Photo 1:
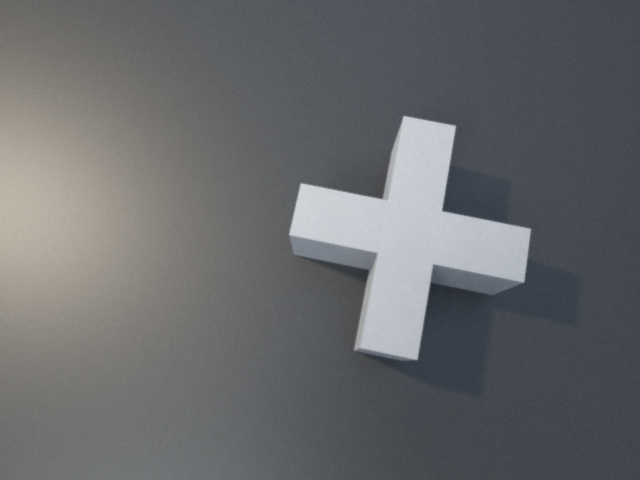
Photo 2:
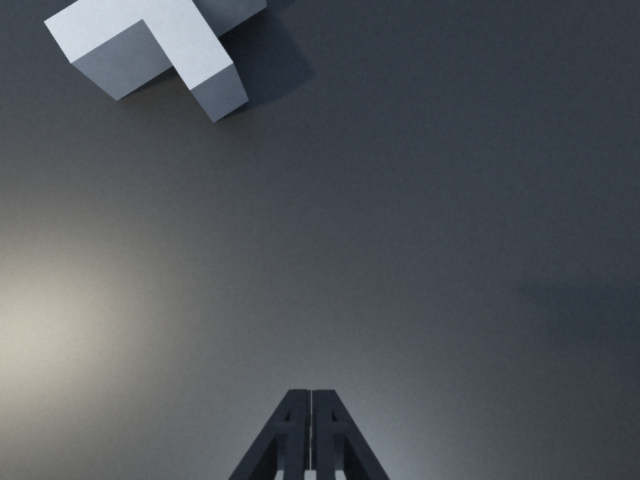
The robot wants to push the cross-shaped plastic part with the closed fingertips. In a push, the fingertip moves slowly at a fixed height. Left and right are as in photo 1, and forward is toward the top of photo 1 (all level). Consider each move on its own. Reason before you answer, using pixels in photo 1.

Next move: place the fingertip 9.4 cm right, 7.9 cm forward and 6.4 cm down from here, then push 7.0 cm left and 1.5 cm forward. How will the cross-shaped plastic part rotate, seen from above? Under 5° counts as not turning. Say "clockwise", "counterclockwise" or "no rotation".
Center of mass: (402, 242)
Path: (553, 388) to (334, 341)
Looking along the push, its line passes 3.9 cm left of the center of mass.
Pushing on the left turns it clockwise.
Answer: clockwise

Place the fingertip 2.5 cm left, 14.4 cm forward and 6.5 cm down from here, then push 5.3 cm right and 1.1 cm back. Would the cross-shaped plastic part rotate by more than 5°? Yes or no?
Center of mass: (402, 242)
Path: (193, 196) to (346, 226)
Looking along the push, its line passes 0.1 cm left of the center of mass.
That leaves almost no lever to turn it.
Answer: No
